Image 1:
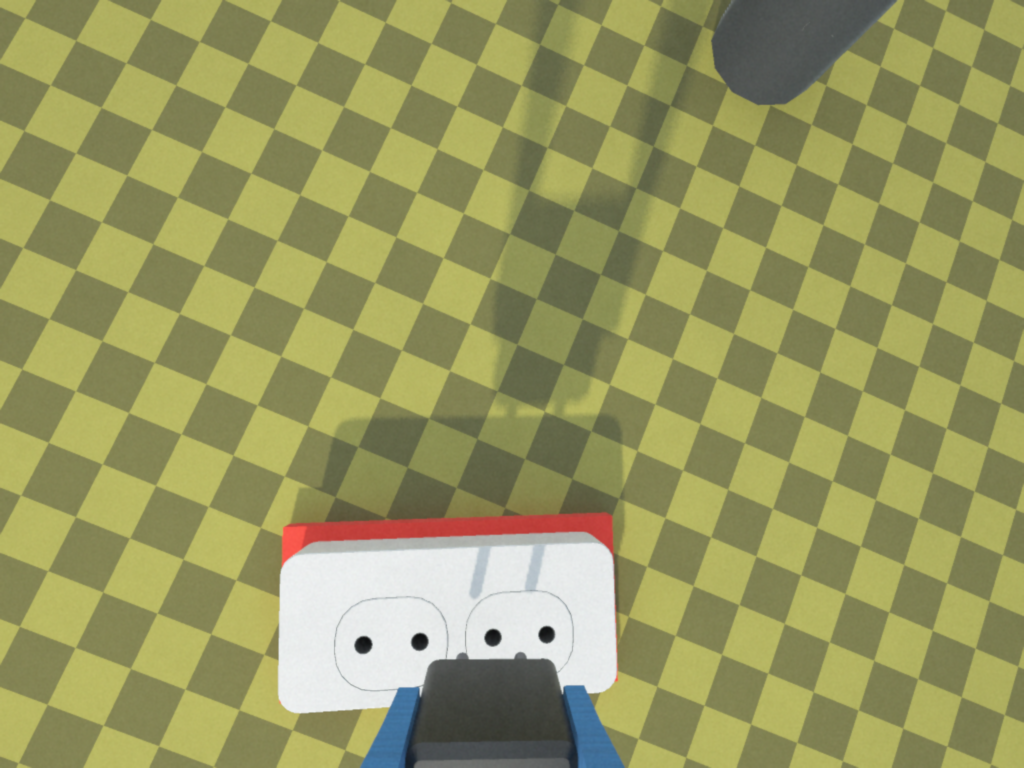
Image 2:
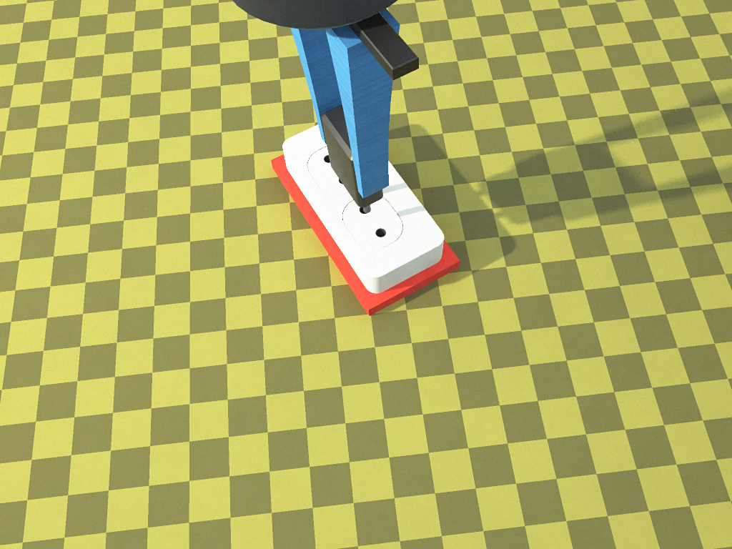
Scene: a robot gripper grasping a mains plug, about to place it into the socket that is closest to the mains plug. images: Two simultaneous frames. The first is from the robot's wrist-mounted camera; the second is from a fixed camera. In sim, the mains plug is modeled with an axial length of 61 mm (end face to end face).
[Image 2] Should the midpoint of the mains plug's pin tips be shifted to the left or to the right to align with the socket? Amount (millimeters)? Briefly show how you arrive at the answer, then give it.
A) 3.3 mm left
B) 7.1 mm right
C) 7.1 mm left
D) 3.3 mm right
Leading end at (359, 199), socket at (372, 221)
Gap along the axis ≈ 11.2 mm
Pushed straight in, it lands at (360, 209)
Its miss has a component of 11.9 px to the left
Scale that way ≈ 1.68 px/mm
Offset = 11.9 / 1.68 = 7.1 mm
So: B
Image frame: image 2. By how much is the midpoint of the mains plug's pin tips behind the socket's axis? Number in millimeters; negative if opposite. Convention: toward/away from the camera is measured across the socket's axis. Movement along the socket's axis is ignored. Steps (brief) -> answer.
Image 2: leading end at (359, 199), socket at (372, 221)
Image 1: leading end at (491, 658), socket at (520, 636)
Let g be the gap along the axis, d the offset away from image 2's camera, and s the offset to the right in image 2
s ≈ -7.1 mm
In image 2 it looks 13.0 mm out along the axis: 0.54 g + 0.84 d + 0.01 s = 13.0
In image 1 it looks 3.4 mm out along the axis: 0.36 g - 0.65 d - 0.68 s = 3.4
Solving: g = 11.2 mm, d = 8.4 mm
So: 8.4
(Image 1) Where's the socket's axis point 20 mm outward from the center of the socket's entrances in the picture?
(526, 659)
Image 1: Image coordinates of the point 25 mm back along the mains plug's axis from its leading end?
(491, 698)
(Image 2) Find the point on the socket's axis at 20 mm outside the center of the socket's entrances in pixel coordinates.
(372, 201)
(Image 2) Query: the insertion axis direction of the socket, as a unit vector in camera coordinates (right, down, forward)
[0.03, 0.48, 0.88]
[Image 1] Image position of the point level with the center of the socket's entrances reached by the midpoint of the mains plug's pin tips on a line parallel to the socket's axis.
(489, 644)
